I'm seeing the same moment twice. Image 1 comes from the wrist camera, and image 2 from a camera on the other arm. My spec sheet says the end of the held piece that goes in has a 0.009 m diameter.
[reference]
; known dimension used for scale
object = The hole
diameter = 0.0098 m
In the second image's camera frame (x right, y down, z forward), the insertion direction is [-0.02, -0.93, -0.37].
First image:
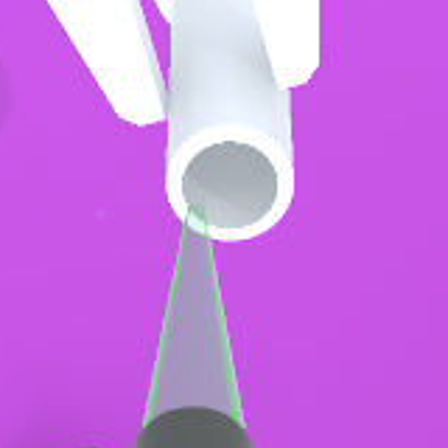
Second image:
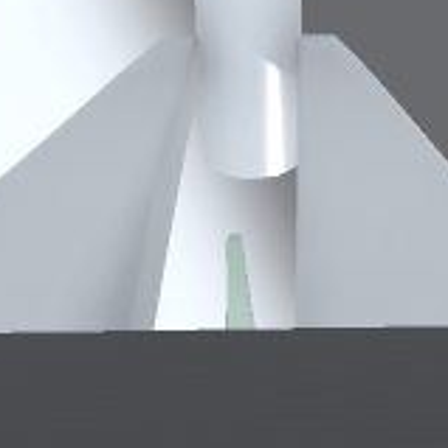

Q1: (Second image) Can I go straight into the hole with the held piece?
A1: No. Tilt the held piece's rear end 5 deg further from the camera, pivoting on its tip. Shift the held piece 2.8 mm to the right and 3.1 mm further from the camera. Then guide it straight in.
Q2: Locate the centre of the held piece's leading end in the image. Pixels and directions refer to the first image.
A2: (195, 212)
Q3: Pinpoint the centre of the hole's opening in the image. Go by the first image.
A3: (230, 186)
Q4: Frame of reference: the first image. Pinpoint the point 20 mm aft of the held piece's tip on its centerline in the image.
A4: (194, 305)
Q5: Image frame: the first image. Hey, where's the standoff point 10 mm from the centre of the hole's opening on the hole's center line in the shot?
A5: (230, 235)
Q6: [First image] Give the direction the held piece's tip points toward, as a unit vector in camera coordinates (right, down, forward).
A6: [-0.01, -0.58, 0.81]
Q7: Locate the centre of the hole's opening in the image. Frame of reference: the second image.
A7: (253, 156)
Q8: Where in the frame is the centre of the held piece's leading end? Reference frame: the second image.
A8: (234, 237)
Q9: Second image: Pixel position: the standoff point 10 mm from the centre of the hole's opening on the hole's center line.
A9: (255, 225)
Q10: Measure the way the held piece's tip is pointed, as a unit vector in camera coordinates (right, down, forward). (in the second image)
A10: [-0.04, -0.96, -0.29]
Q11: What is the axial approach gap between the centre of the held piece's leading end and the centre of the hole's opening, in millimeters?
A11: 9.7
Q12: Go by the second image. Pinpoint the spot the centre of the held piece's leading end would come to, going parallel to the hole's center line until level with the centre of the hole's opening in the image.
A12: (231, 169)
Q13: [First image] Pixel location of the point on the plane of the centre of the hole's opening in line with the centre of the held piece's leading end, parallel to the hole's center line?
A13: (196, 163)
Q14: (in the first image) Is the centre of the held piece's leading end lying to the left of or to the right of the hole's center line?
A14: left
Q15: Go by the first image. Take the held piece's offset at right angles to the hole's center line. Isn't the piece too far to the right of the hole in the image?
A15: No
